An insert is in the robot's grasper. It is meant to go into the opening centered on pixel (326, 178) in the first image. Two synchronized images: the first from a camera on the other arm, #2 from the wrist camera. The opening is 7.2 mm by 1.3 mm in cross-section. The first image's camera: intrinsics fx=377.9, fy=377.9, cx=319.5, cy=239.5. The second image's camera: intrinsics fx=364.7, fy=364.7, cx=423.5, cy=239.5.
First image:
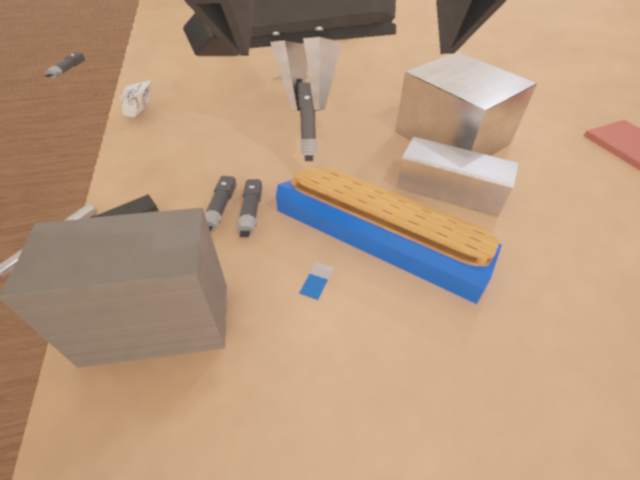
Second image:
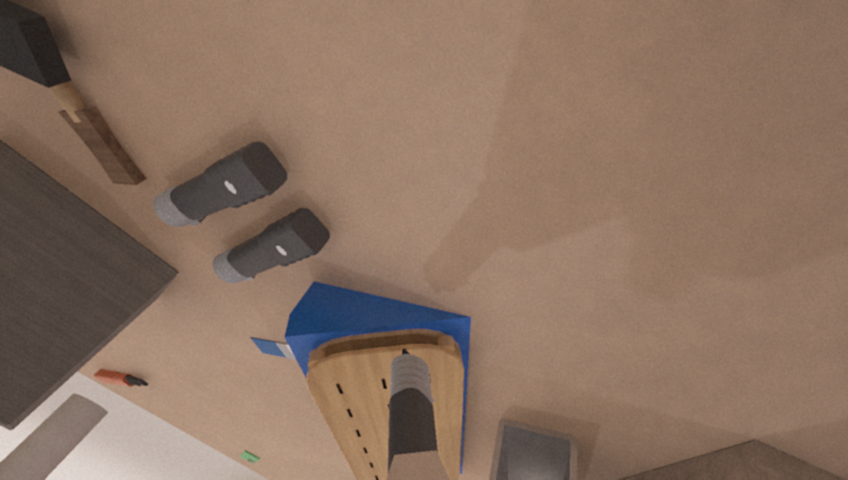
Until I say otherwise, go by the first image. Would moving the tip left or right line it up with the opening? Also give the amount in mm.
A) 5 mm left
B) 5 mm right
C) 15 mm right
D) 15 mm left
C
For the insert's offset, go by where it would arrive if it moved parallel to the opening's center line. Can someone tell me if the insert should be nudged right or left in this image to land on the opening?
It should be nudged right.
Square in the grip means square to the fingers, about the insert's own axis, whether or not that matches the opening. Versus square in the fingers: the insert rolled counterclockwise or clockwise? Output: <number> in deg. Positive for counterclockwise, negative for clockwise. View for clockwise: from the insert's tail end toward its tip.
29
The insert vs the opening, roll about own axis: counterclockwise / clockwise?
Counterclockwise
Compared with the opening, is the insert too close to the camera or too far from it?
Too far
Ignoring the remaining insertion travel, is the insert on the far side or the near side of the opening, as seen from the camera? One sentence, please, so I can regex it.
It is on the far side.
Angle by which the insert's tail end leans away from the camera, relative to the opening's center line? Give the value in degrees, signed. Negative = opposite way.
6
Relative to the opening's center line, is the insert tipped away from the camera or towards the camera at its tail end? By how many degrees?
6 degrees away
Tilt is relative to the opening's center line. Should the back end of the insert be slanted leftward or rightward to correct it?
It should be slanted rightward.
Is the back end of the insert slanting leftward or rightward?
It slants leftward.
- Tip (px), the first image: (309, 161)
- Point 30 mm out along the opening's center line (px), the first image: (335, 137)
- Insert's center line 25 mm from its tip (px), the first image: (308, 127)
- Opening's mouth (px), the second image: (384, 383)
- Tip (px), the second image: (409, 355)
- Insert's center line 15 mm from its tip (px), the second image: (411, 398)
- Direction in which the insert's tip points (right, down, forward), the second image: [-0.07, -0.43, 0.90]
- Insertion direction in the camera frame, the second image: [-0.09, -0.65, 0.75]
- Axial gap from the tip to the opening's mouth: 4 mm
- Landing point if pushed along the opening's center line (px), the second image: (408, 343)
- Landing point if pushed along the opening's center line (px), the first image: (307, 166)
